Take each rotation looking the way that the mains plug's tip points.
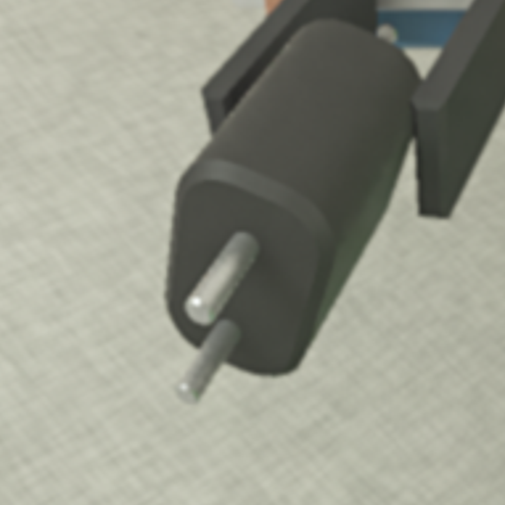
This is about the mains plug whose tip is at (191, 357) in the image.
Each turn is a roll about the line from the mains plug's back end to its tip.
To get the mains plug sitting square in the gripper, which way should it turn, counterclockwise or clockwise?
Clockwise
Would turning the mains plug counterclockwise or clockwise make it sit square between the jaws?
Clockwise
